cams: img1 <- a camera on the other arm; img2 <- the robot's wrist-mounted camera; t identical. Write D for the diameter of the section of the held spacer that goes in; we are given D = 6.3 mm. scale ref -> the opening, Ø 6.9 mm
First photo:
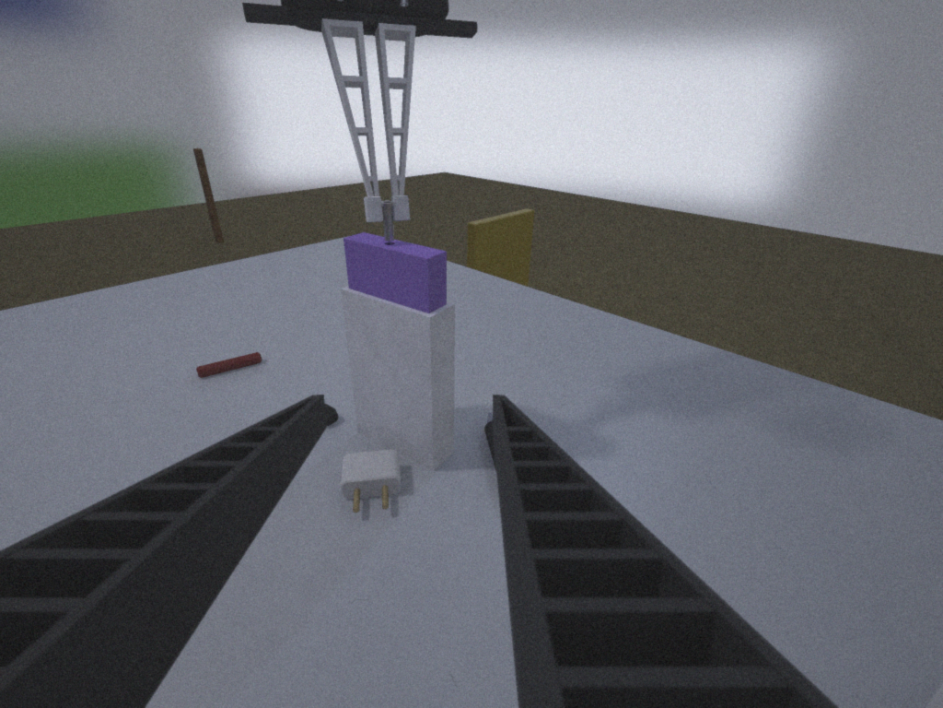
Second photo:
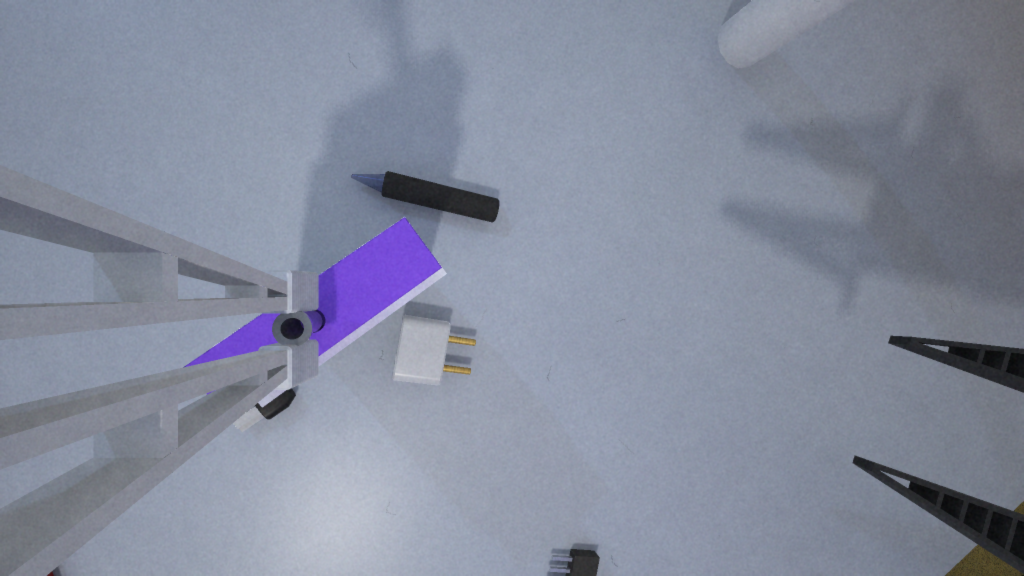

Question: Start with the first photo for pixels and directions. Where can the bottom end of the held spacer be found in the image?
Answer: (389, 239)
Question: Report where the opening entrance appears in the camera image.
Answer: (389, 243)
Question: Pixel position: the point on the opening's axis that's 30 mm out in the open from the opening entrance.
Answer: (386, 195)
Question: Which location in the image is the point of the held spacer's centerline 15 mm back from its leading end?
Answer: (387, 216)
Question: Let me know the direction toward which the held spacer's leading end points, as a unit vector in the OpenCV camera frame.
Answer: [-0.03, 0.87, 0.48]
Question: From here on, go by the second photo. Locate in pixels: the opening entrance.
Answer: (312, 320)
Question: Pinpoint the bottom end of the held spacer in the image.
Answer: (310, 321)
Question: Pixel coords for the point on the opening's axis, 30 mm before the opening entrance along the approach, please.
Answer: (289, 330)
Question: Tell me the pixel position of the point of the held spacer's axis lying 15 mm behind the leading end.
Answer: (299, 325)
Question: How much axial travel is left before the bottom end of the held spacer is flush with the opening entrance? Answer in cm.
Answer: 0.2 cm
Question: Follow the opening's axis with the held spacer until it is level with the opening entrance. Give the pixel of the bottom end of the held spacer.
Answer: (311, 320)
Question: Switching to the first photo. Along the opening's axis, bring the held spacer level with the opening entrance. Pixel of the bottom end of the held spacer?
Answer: (389, 243)
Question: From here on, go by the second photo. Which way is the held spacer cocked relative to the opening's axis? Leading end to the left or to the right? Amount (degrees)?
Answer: 0°
